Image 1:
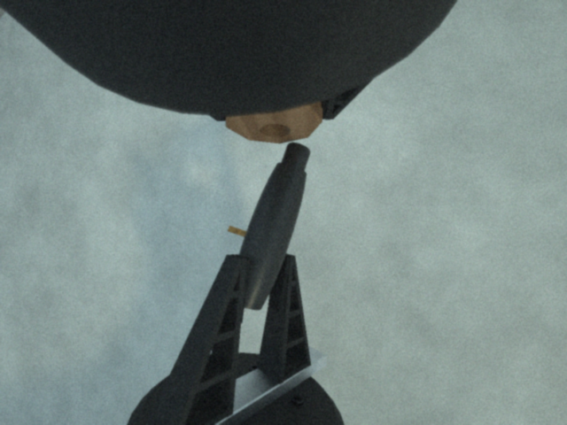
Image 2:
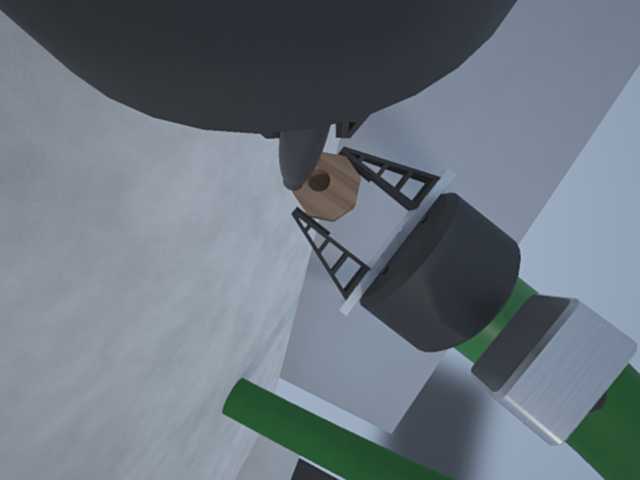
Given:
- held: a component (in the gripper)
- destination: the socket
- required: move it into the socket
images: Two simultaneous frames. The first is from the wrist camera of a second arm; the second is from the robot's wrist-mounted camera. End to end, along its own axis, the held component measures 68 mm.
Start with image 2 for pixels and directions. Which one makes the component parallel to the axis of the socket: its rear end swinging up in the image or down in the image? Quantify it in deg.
13° down

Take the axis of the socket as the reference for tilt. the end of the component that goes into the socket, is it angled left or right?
left

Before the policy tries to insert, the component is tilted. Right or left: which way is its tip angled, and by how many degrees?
Left, 13 degrees

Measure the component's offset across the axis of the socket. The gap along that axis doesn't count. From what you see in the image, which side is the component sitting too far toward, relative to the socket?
The left

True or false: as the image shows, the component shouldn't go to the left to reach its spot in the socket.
True

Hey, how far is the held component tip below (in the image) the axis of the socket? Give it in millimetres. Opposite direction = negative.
1.6

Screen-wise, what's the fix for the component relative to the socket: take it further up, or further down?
Take it further up on the screen.
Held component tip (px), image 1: x=299, y=148
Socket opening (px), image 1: x=275, y=131
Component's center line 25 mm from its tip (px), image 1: x=280, y=202
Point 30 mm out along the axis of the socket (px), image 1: x=275, y=205
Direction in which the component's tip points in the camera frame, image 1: [0.32, -0.94, 0.16]
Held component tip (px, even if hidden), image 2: x=293, y=181
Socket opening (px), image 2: x=318, y=180
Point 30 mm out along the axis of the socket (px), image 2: x=315, y=163
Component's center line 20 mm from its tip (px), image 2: x=297, y=162
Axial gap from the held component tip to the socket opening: 3.8 mm
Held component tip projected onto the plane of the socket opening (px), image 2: x=294, y=183
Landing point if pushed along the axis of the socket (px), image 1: x=299, y=140

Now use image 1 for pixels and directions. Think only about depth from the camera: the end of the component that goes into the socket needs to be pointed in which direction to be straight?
Toward the camera
